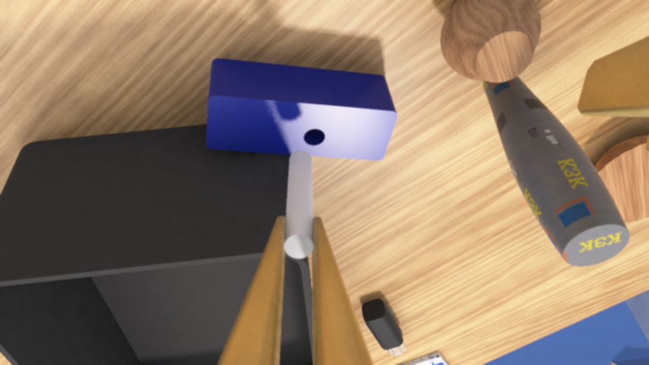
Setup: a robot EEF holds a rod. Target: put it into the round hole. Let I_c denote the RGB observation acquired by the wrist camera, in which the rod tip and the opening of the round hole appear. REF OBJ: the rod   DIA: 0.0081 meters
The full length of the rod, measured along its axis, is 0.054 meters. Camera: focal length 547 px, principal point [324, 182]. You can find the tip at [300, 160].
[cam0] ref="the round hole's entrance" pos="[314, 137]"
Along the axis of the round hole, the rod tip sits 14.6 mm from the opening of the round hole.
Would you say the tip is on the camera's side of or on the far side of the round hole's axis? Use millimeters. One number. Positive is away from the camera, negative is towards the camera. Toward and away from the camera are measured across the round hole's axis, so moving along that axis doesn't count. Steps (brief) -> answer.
Tip at [300, 160], round hole at [314, 137]
Gap along the axis ≈ 14.6 mm
Pushed straight in, it lands at [297, 135]
Its miss has a component of 4.1 px towards the camera
Scale that way ≈ 2.01 px/mm
Offset = 4.1 / 2.01 = 2.0 mm
=> -2.0

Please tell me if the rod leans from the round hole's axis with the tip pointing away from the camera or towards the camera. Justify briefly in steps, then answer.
Tip at [300, 160]
50 mm back along its center line: [298, 238]
If it were straight, that would be at [312, 271]
The difference has a component of 29.2 px towards the camera
At about 2.14 px/mm, that's 29.2 / 2.14 = 13.6 mm
Its back end leans asin(13.6 / 50) = 16° that way, so its tip points away from the camera
=> Away

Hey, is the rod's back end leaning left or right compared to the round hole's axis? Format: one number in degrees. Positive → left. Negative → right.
3

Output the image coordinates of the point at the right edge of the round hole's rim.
[325, 136]

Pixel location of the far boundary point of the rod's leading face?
[301, 170]

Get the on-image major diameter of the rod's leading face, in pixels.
22 px

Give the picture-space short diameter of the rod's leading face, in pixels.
20 px

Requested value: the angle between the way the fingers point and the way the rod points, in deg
0 degrees

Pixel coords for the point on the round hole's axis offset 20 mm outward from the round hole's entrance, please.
[319, 172]
